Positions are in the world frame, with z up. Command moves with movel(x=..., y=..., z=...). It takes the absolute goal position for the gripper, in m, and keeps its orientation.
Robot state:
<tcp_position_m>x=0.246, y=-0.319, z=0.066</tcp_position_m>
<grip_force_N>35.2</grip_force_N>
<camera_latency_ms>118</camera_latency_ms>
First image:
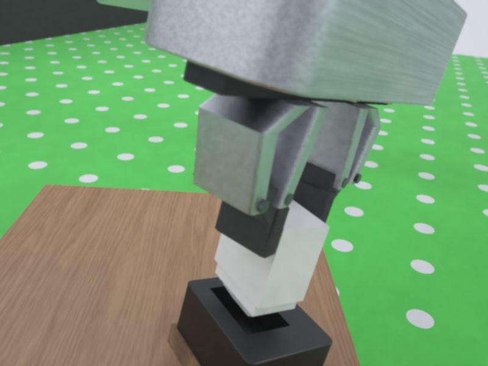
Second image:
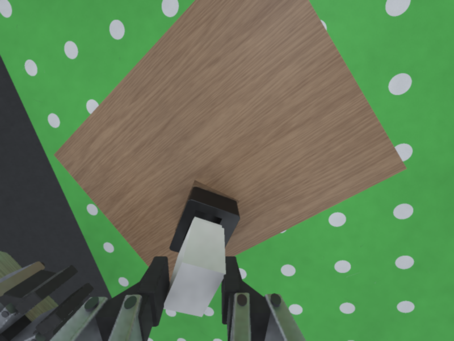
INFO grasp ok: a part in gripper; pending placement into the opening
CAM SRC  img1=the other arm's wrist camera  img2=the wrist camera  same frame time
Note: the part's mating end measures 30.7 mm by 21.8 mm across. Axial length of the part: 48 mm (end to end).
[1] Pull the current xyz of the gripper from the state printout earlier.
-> x=0.246, y=-0.319, z=0.066
